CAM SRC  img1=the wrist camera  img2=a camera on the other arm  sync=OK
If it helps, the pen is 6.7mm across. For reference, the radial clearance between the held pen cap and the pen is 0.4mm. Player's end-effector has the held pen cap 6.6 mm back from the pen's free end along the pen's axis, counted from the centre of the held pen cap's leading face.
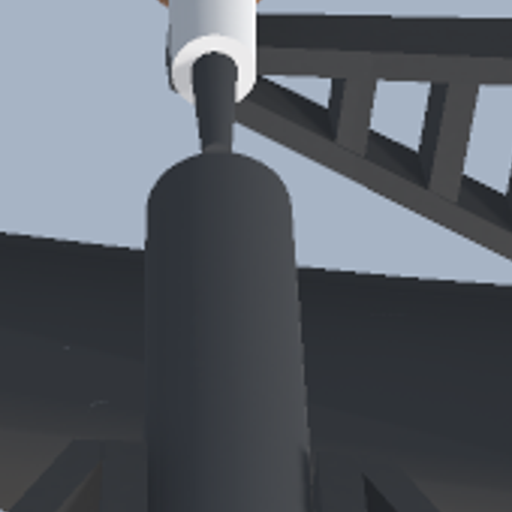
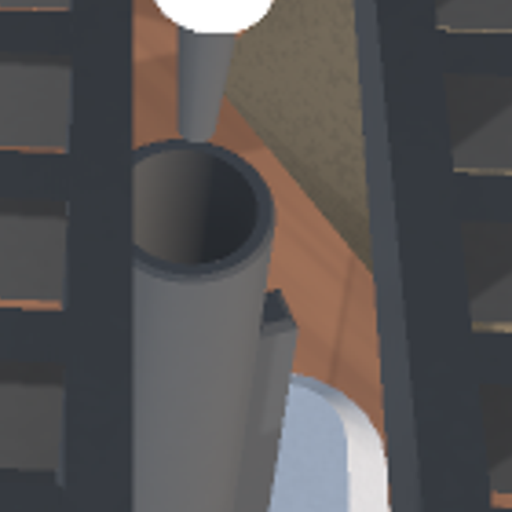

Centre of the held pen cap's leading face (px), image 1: (218, 210)
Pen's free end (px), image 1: (216, 155)
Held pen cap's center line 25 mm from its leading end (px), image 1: (226, 453)
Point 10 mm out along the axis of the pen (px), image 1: (219, 240)
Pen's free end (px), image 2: (196, 127)
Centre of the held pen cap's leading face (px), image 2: (186, 206)
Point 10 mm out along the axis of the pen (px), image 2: (182, 245)
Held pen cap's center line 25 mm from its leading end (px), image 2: (156, 469)
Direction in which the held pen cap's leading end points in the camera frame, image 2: [0.03, -0.73, -0.68]
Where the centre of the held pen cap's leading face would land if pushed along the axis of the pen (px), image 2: (196, 127)
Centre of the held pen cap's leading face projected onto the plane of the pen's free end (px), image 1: (216, 155)
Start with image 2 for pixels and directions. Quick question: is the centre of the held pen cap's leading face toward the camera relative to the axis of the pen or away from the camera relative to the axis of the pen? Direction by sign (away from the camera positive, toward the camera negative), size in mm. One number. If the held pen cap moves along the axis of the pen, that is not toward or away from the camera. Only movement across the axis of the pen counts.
0.0
